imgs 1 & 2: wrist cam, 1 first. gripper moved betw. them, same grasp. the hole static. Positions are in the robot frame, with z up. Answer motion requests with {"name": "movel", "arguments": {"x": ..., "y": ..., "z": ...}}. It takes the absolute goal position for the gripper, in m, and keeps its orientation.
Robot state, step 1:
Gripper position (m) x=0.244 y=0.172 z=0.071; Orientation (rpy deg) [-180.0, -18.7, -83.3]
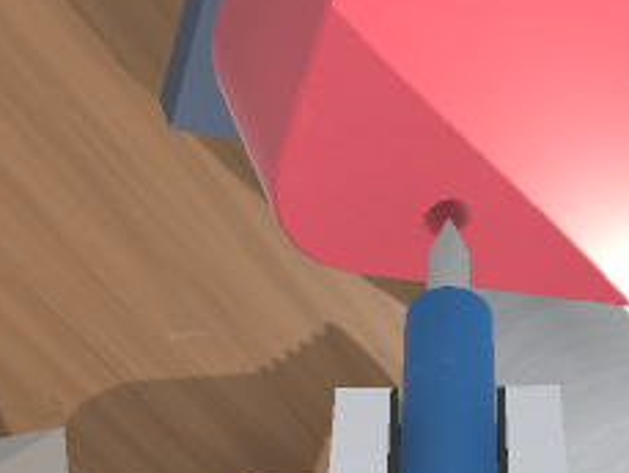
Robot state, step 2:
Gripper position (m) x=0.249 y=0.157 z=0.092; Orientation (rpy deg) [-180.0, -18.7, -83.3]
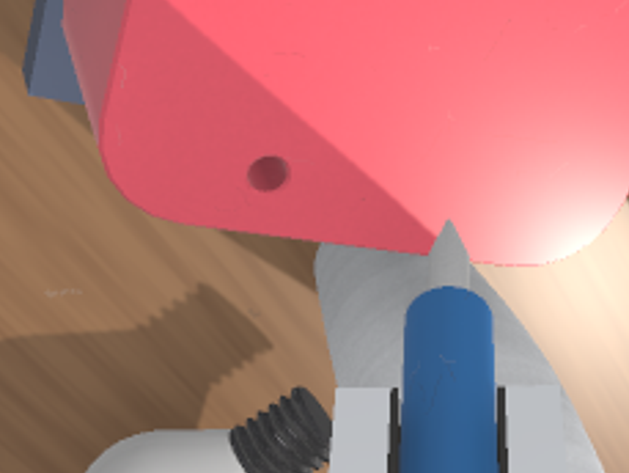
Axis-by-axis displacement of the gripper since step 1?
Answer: x=0.005 y=-0.015 z=0.021
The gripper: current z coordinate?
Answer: 0.092
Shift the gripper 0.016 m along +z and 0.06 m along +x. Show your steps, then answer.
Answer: Now at x=0.249 y=0.157 z=0.092
Move by x=0.060 y=0.000 z=0.016
x: 0.249 + 0.060 = 0.309
y: 0.157 + 0.000 = 0.157
z: 0.092 + 0.016 = 0.108
Answer: {"name": "movel", "arguments": {"x": 0.309, "y": 0.157, "z": 0.108}}
